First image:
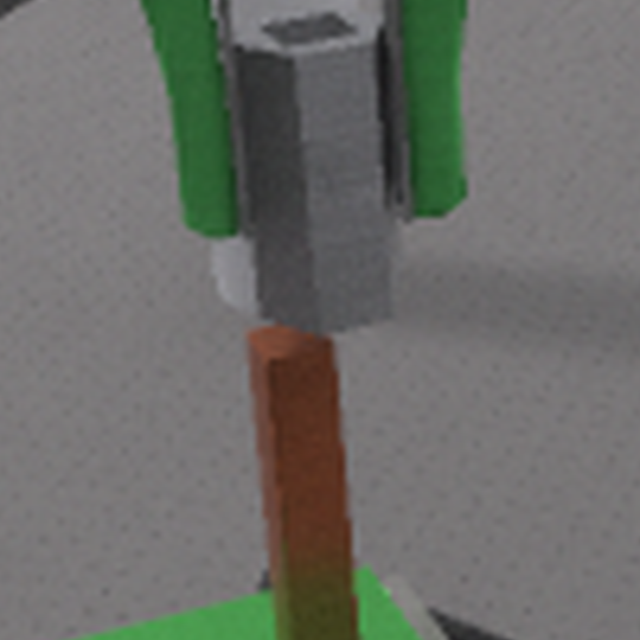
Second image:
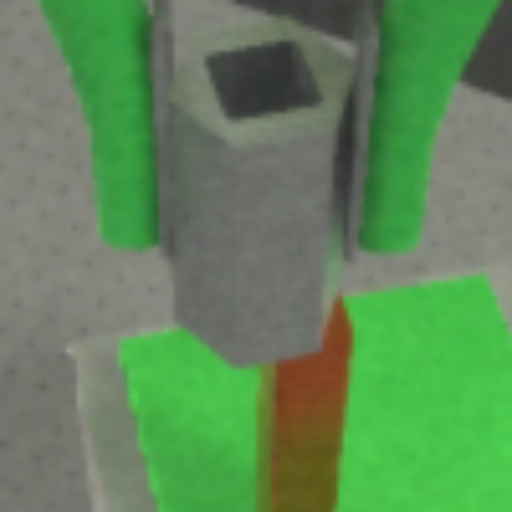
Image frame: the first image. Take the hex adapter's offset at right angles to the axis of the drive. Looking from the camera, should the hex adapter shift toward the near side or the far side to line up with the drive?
Near side
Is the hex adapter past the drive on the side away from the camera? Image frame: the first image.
Yes
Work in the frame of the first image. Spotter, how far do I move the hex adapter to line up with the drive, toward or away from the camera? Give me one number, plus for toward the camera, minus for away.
+2 mm
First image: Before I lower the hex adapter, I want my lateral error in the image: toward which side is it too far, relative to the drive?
The right.
